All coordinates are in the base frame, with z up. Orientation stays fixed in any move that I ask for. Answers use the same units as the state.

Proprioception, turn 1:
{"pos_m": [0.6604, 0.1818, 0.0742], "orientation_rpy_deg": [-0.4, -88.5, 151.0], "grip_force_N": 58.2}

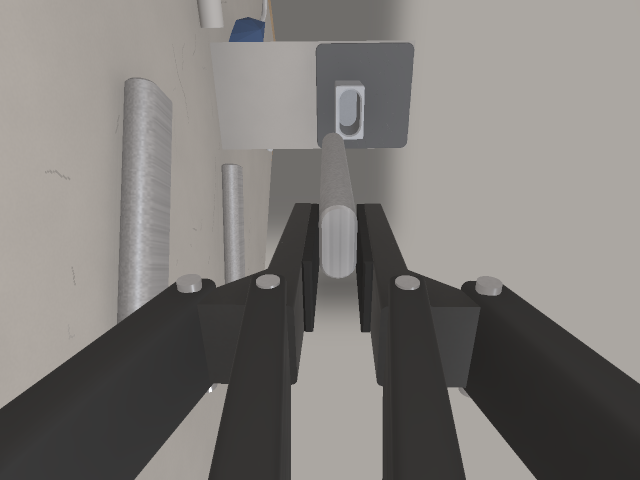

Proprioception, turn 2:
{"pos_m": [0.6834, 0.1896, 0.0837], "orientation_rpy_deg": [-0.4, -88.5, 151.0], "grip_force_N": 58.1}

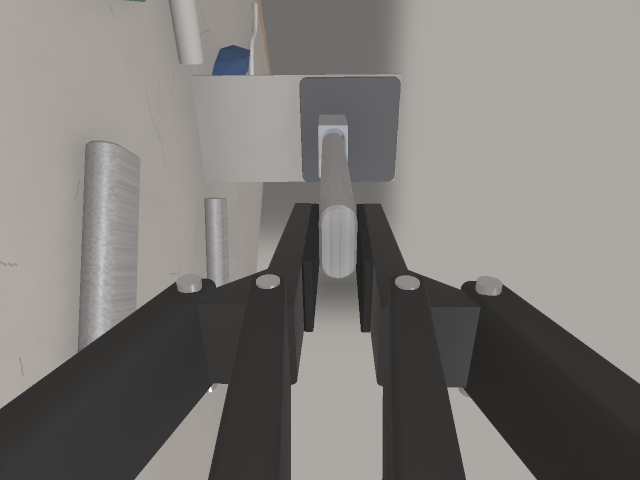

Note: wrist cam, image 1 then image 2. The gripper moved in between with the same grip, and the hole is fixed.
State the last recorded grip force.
58.1 N

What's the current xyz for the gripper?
[0.6834, 0.1896, 0.0837]

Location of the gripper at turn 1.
[0.6604, 0.1818, 0.0742]
